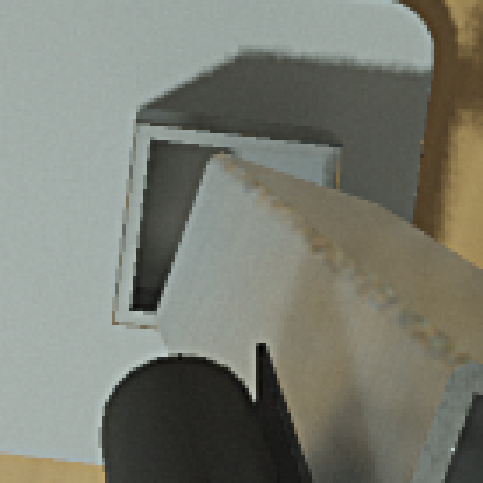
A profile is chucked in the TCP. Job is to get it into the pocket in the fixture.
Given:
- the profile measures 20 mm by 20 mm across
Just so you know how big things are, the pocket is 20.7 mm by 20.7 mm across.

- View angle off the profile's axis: 12°
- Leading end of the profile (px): x=271, y=269
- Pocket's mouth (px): x=226, y=235
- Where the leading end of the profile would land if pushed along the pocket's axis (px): x=260, y=233
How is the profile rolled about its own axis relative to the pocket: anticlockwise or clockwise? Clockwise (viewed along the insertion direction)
Clockwise
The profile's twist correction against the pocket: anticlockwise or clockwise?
The twist correction is anticlockwise.
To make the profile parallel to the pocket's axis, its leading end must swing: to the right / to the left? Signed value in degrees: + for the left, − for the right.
-5
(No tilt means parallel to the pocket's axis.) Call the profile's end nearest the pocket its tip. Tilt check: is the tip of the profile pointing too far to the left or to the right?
left
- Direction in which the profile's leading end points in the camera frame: [-0.05, -0.13, 0.99]
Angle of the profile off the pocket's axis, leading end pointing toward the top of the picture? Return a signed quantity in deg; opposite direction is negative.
1
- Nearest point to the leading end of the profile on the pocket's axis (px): x=233, y=271
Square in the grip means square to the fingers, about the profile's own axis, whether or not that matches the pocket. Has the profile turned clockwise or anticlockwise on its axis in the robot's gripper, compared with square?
Clockwise
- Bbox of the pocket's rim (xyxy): [129, 138, 325, 331]
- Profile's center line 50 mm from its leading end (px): x=355, y=358
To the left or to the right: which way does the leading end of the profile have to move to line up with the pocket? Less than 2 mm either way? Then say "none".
Left
